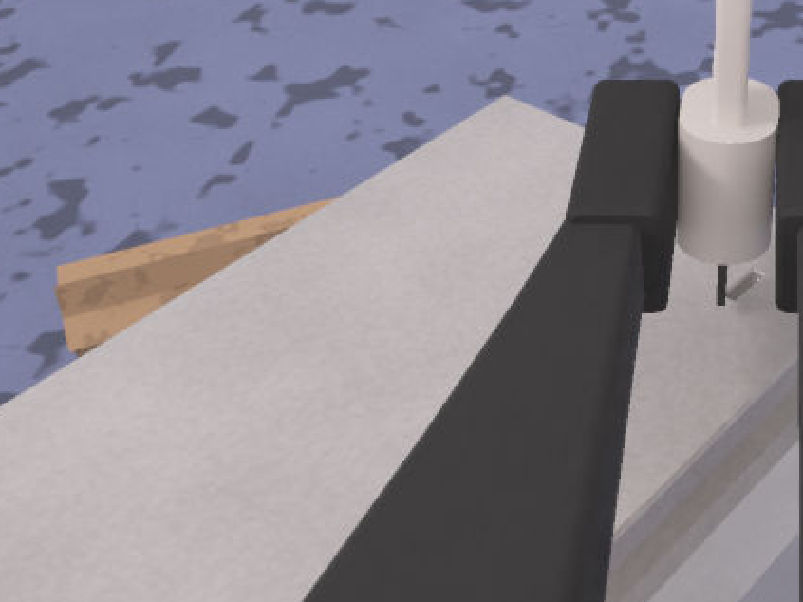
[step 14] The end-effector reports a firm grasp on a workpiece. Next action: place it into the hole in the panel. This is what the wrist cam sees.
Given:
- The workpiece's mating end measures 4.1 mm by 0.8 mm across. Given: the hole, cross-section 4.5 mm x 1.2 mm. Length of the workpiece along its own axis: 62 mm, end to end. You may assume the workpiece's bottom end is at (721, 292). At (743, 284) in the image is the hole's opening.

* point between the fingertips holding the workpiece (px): (729, 127)
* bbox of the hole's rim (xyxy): [724, 269, 763, 299]
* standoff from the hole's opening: 1.2 mm
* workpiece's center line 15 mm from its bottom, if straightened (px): (717, 156)
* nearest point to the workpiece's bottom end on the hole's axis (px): (743, 273)
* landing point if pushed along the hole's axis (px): (722, 303)

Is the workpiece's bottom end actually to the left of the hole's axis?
yes

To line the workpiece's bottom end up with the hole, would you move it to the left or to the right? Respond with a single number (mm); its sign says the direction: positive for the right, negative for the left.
2.1

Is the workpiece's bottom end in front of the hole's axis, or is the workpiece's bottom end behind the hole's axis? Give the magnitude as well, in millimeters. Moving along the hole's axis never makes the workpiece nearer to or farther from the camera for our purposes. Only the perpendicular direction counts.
2.6 mm in front

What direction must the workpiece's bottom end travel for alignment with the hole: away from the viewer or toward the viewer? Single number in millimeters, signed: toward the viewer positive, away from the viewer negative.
-2.6

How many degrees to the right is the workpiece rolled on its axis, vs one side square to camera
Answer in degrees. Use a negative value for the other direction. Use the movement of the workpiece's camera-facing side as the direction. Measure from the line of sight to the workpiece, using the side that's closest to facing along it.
-1

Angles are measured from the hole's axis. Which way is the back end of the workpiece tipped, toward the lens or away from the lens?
Away from the lens

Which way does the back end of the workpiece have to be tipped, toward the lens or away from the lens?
Toward the lens

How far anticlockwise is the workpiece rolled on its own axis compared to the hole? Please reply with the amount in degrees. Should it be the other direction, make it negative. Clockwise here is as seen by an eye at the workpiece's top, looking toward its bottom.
34

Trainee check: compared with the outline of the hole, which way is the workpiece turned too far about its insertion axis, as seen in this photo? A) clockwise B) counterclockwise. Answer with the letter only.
B
